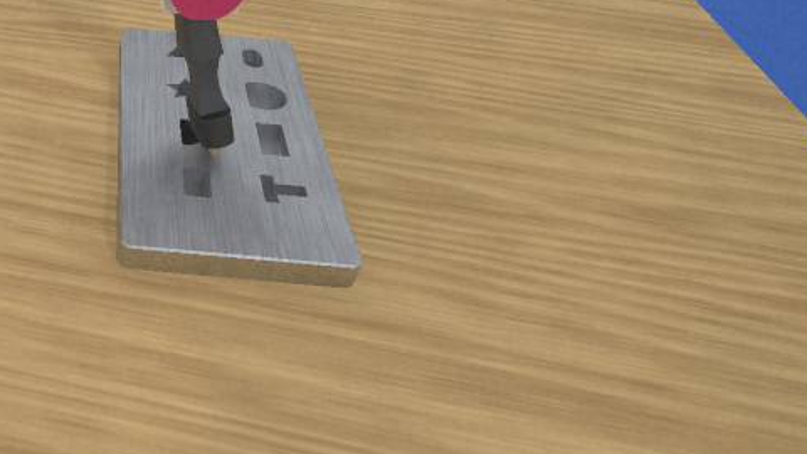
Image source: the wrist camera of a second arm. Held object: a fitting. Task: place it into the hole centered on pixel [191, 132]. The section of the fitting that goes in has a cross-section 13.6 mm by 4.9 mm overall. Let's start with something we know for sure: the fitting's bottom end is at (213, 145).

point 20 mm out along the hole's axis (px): (200, 82)
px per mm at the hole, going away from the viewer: 1.6
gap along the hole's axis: 2 mm
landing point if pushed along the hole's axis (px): (212, 150)
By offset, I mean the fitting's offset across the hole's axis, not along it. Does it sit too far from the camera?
No.
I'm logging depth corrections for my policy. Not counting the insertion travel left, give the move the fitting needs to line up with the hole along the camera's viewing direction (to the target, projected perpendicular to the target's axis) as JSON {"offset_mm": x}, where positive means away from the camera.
{"offset_mm": 8}
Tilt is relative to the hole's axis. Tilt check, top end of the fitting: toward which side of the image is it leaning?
Left
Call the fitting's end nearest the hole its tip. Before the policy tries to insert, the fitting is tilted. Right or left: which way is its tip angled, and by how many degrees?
Right, 17.6 degrees
